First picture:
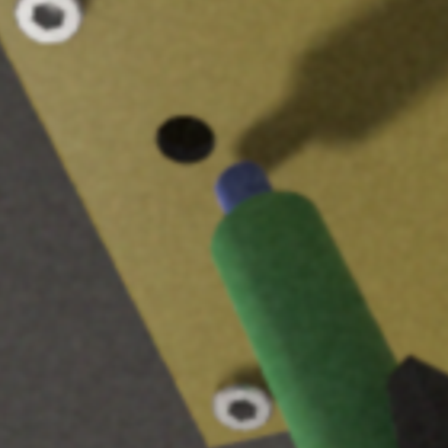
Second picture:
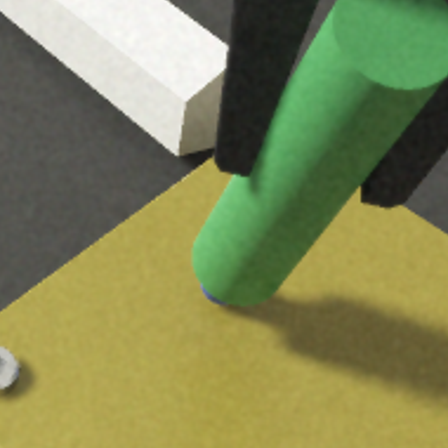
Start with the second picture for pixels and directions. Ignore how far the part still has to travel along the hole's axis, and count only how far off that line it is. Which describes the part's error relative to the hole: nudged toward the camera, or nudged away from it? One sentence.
It's nudged toward the camera.
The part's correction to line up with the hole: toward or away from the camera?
Away
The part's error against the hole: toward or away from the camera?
Toward
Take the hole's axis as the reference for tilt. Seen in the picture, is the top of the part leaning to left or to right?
right
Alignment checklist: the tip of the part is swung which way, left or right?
left
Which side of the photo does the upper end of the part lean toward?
The right.
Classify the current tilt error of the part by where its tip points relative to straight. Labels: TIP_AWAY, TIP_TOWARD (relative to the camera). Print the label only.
TIP_AWAY
